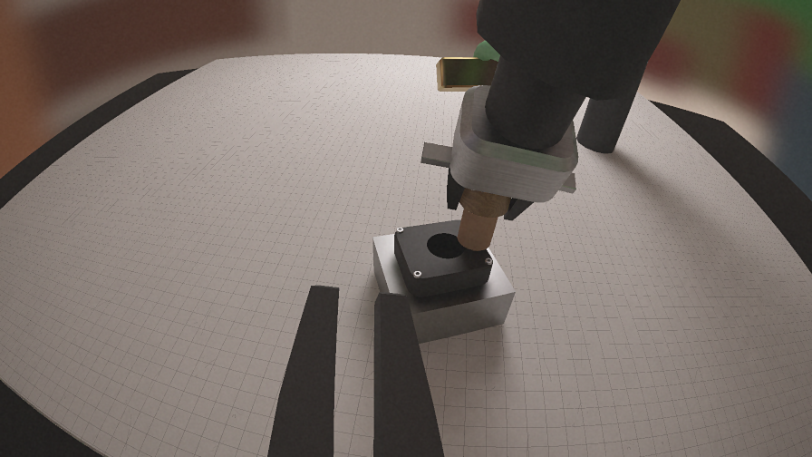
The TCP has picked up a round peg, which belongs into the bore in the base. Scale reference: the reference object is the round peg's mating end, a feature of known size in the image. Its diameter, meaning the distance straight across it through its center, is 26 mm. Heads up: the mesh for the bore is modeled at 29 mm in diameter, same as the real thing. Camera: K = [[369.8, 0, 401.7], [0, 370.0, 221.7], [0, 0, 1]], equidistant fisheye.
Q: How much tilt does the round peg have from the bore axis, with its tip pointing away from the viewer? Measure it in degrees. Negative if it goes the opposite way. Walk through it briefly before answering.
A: If it were straight, the round peg would be seen about 50° from end-on
It's seen about 54° from end-on
Its top leans 54 - 50 = 4° away from the viewer, so its tip points toward the viewer
Final answer: -4
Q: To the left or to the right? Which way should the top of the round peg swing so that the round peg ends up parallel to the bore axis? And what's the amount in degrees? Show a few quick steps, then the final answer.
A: Tip at [473, 241]
30 mm back along its center line: [481, 209]
If it were straight, that would be at [479, 210]
The difference has a component of 2.3 px to the right
At about 1.38 px/mm, that's 2.3 / 1.38 = 1.7 mm
Its top leans asin(1.7 / 30) = 3° that way, so its tip points to the left
Final answer: left, 3 degrees
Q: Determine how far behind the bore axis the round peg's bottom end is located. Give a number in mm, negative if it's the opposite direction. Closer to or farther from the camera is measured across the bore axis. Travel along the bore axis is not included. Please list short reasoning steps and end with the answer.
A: Tip at [473, 241], bore at [445, 245]
Gap along the axis ≈ 1.1 mm
Pushed straight in, it lands at [473, 242]
Its miss has a component of 7.0 px away from the viewer
Scale that way ≈ 0.86 px/mm
Offset = 7.0 / 0.86 = 8.1 mm
Final answer: 8.1
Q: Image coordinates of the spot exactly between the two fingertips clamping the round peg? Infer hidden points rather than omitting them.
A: [480, 211]
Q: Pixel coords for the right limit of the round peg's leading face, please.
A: [487, 244]
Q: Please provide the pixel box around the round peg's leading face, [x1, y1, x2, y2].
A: [459, 233, 487, 250]
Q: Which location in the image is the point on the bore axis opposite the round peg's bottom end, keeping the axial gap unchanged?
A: [446, 244]
